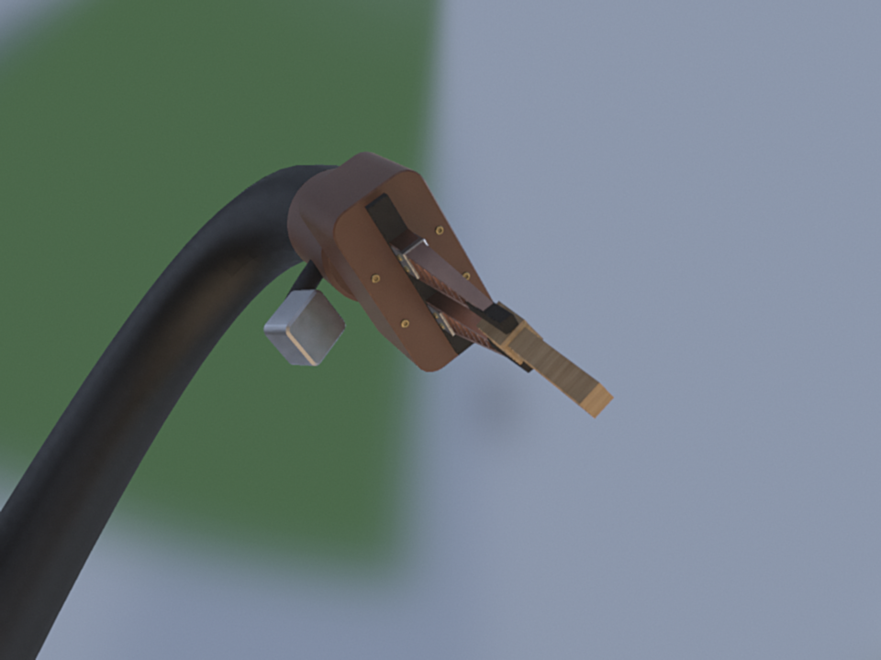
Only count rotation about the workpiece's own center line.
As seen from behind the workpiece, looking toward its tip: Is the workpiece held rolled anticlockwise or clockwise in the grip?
Clockwise
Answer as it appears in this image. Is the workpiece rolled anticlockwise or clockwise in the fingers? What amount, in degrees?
Anticlockwise, 13 degrees
